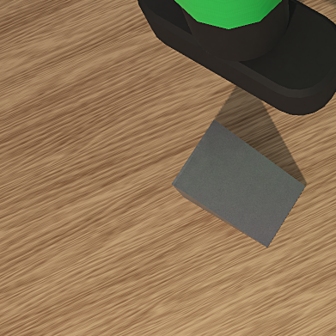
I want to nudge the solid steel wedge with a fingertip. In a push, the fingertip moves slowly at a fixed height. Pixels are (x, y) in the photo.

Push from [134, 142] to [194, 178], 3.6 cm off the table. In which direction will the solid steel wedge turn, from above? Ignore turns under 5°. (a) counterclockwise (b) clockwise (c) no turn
a
